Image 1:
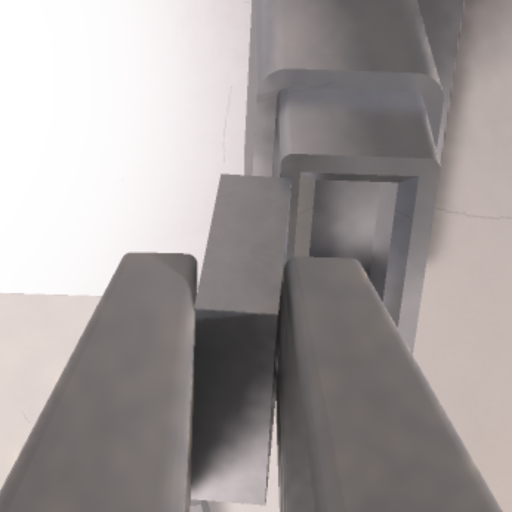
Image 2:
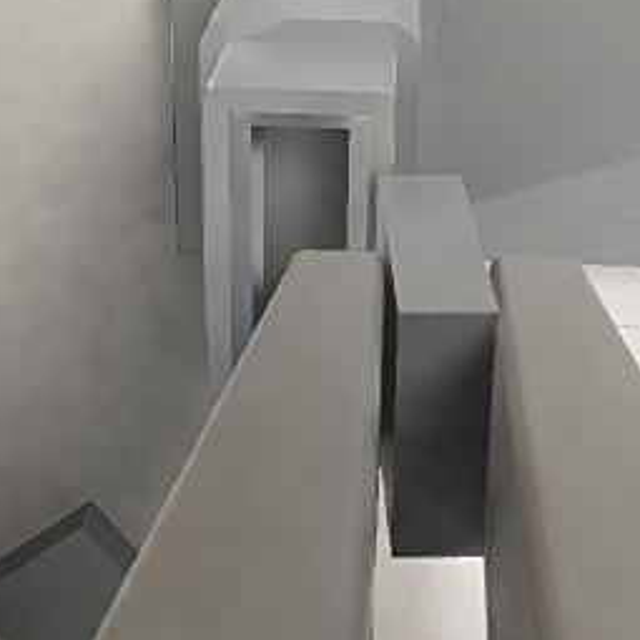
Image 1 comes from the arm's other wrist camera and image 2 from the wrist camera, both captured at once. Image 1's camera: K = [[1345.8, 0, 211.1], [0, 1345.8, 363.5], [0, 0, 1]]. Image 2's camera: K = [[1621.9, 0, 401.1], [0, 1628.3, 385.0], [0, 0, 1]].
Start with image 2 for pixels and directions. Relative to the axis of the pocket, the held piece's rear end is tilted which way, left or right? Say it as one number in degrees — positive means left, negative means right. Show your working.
Leading end at (415, 287)
20 mm back along its center line: (438, 413)
If it were straight, that would be at (415, 401)
The difference has a component of 24.2 px right
At about 14.58 px/mm, that's 24.2 / 14.58 = 1.7 mm
Its rear end leans asin(1.7 / 20) = 5° that way, so its leading end points left
So: -5
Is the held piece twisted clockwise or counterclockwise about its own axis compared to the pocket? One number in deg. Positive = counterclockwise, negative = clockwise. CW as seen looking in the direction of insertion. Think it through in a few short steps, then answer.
Across its leading end, its midline runs from (374, 287) to (456, 287)
Matched to the pocket, that would run from (374, 287) to (456, 287)
So it's rolled about 0°
So: 0
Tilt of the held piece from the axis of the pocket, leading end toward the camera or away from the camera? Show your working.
Leading end at (415, 287)
20 mm back along its center line: (438, 413)
If it were straight, that would be at (415, 401)
The difference has a component of 10.3 px away from the camera
At about 13.08 px/mm, that's 10.3 / 13.08 = 0.8 mm
Its rear end leans asin(0.8 / 20) = 2° that way, so its leading end points toward the camera
So: toward
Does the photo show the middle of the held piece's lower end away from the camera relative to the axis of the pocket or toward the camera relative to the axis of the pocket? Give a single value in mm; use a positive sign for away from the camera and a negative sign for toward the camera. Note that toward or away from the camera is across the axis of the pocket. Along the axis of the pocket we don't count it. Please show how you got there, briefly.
Image 2: leading end at (415, 287), pocket at (298, 256)
Image 1: leading end at (251, 266), pocket at (348, 281)
Let g be the gap along the axis, d the offset away from image 2's camera, and s the offset to the right in image 2
s ≈ 9.5 mm
In image 2 it looks 0.7 mm out along the axis: 0.38 g + 0.92 d - 0.09 s = 0.7
In image 1 it looks -2.6 mm out along the axis: 0.55 g - 0.81 d - 0.21 s = -2.6
Solving: g = 0.9 mm, d = 1.3 mm
So: 1.3
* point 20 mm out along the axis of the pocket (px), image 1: (363, 411)
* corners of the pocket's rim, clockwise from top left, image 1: (316, 188), (399, 190), (376, 366), (300, 364)
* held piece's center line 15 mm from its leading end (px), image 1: (239, 352)
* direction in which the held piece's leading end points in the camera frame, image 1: [0.09, -0.56, 0.83]
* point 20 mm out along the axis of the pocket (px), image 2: (278, 366)
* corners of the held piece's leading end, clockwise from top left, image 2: (377, 174), (461, 174), (450, 391), (372, 392)
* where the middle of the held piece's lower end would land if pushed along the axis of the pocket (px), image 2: (415, 283)
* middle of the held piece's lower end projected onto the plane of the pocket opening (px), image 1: (251, 261)
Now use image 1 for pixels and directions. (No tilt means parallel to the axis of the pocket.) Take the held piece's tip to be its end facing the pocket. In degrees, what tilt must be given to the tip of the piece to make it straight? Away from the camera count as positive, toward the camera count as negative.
-3°
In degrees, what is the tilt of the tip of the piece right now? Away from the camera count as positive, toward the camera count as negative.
+3°
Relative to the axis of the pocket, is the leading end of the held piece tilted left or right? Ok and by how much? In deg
4° right
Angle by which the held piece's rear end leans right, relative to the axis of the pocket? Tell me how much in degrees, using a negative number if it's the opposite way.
-4
